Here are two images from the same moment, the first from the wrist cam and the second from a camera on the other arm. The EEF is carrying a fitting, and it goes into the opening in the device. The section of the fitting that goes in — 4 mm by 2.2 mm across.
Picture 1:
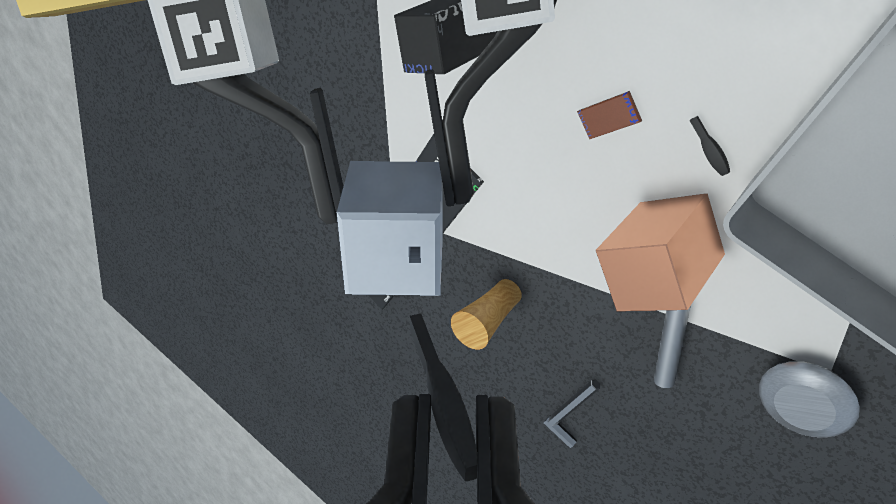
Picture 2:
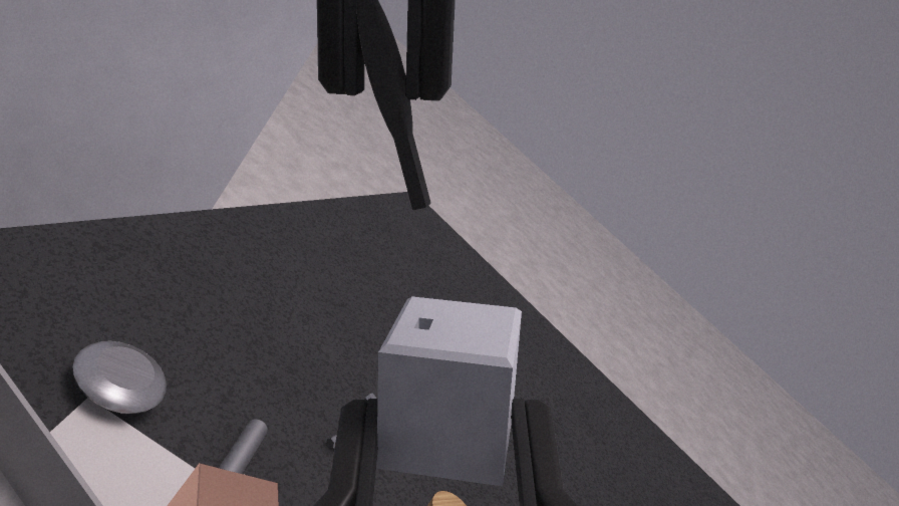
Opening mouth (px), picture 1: [414, 254]
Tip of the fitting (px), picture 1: [415, 321]
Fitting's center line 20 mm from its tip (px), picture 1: [447, 407]
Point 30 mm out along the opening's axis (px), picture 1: [405, 356]
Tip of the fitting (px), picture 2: [422, 207]
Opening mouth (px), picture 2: [423, 323]
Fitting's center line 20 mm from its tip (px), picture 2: [388, 80]
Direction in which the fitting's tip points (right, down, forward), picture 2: [0.25, 0.95, 0.17]
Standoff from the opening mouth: 19.7 mm
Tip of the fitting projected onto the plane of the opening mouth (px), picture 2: [418, 320]
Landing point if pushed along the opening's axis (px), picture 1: [420, 258]

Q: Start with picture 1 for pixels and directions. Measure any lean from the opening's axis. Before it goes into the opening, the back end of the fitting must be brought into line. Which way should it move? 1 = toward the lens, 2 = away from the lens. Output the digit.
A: 1

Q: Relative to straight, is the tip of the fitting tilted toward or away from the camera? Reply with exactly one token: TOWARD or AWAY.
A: TOWARD

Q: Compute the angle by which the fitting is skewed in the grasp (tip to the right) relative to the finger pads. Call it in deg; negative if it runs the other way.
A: -18

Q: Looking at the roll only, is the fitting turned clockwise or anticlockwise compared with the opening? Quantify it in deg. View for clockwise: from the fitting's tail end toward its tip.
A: 0°

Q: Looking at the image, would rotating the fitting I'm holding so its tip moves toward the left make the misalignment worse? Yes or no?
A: Yes

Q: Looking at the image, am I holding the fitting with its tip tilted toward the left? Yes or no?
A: Yes

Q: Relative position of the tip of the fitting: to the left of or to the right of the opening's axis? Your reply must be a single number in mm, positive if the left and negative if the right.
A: -1.3

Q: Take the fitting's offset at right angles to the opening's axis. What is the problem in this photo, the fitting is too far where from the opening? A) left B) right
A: B

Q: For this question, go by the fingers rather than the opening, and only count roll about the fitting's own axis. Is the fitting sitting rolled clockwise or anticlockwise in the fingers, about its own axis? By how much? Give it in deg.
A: 1° clockwise

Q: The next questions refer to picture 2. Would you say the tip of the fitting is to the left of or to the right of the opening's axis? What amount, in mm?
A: 1.0 mm left

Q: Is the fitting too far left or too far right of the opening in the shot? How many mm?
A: Left, 1.0 mm
